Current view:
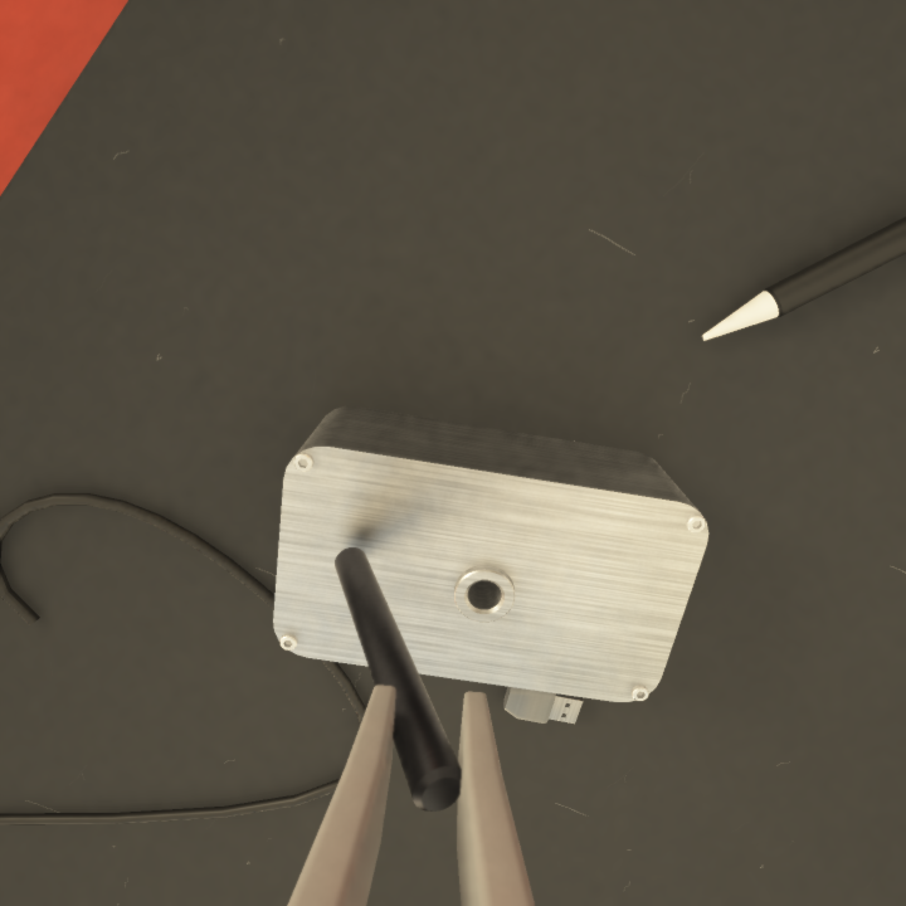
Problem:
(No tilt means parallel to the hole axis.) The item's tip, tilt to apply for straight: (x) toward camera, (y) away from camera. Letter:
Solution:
x
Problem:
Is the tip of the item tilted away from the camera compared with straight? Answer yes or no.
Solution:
yes
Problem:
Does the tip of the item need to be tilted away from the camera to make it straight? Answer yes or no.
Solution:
no
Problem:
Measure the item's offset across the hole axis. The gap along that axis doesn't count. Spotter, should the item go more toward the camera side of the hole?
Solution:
No
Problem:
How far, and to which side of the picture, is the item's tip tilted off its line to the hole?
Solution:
20° to the left
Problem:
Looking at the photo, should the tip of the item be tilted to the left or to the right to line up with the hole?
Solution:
To the right.
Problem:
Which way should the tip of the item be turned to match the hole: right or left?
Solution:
Right
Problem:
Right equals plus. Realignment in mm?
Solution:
40.6 mm
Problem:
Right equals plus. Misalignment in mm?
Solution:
-40.6 mm
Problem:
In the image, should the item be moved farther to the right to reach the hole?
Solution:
Yes
